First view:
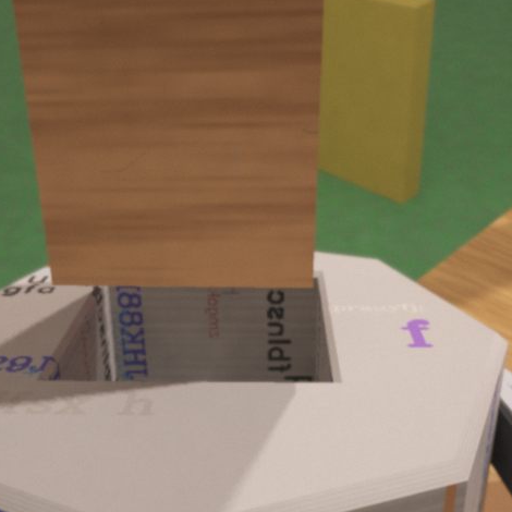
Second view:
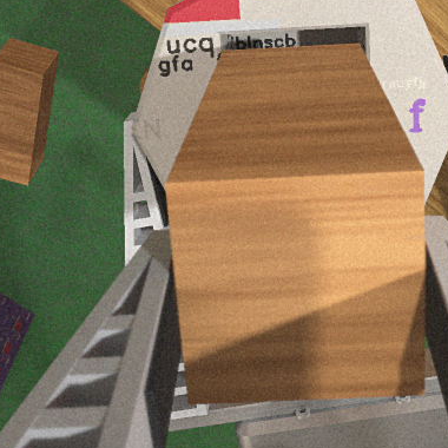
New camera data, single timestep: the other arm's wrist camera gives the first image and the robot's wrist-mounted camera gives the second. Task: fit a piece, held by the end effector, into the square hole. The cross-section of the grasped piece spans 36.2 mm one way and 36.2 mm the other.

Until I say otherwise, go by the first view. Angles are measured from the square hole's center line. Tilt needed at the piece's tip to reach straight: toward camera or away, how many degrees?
Toward, 2.2°
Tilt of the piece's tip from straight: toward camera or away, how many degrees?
Away, 2.2°
